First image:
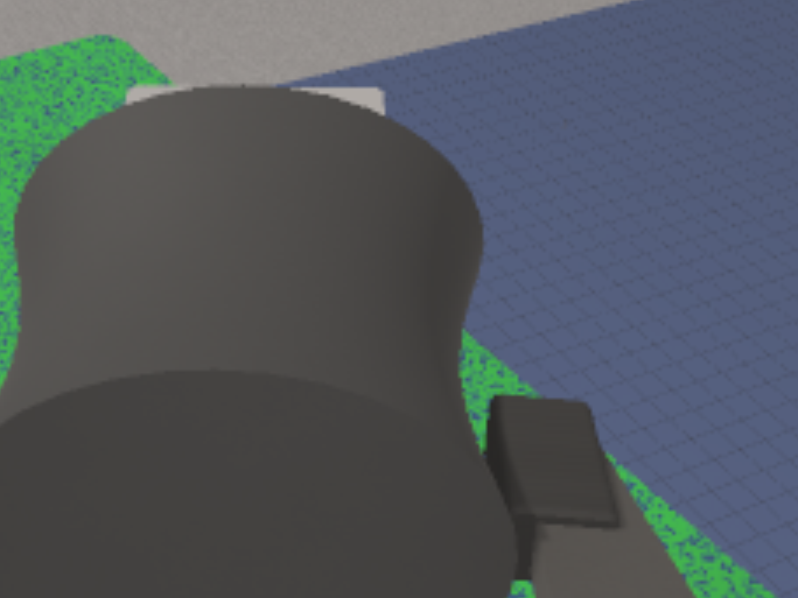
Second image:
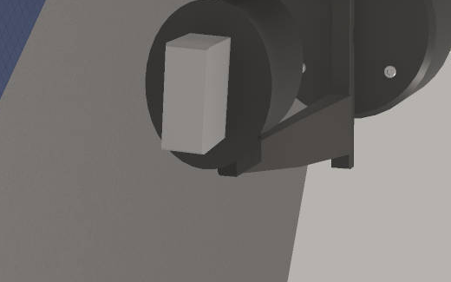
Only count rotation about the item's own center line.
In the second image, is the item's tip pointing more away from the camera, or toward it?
Toward

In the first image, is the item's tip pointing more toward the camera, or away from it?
Away

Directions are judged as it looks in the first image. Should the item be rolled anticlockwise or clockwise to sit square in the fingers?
Clockwise

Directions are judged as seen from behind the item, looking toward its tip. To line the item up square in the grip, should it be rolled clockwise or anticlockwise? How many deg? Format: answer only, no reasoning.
Clockwise, 5.0 deg
